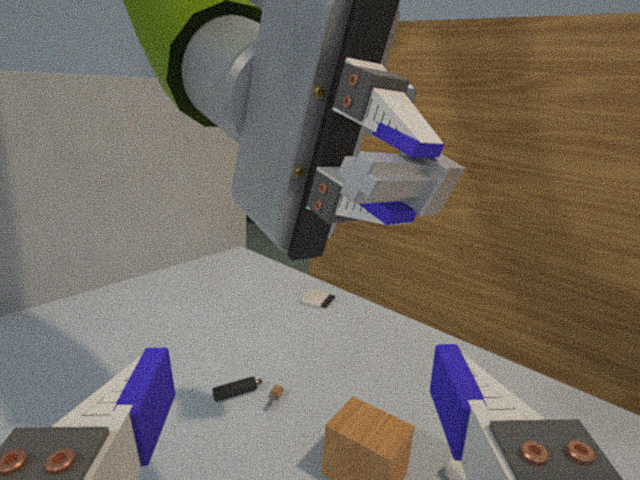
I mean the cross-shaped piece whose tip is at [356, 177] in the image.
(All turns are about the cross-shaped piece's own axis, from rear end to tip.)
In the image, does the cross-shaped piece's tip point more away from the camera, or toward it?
toward
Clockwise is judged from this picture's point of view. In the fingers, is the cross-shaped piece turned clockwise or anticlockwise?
clockwise
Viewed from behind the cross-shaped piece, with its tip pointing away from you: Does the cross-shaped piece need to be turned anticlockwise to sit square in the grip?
no
